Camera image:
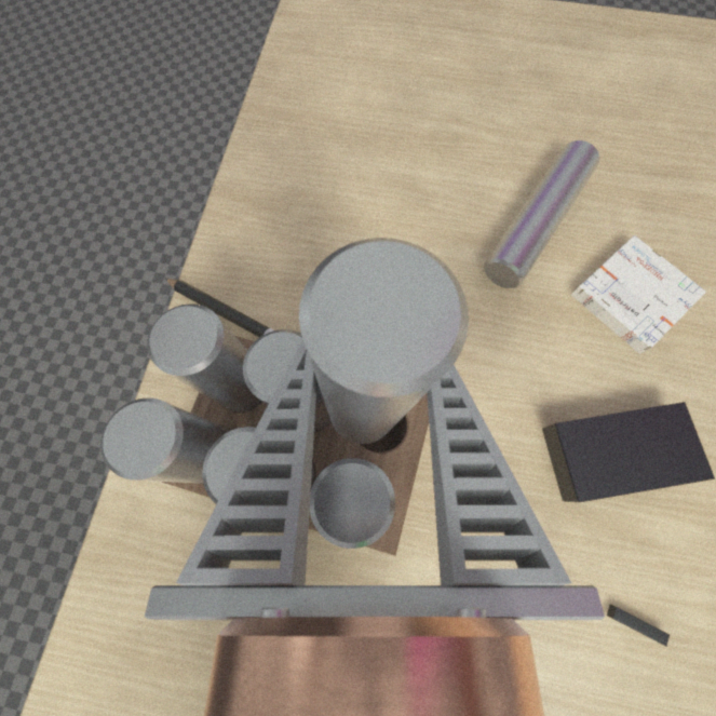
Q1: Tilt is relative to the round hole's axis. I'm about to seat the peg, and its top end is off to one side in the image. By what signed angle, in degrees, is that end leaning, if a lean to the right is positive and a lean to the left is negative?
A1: 3°
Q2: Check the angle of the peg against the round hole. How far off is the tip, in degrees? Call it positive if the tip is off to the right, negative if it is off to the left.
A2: -3°
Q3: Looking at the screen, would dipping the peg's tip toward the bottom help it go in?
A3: Yes
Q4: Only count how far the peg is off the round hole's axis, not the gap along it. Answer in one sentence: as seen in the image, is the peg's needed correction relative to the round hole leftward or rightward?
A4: Its needed correction is rightward.
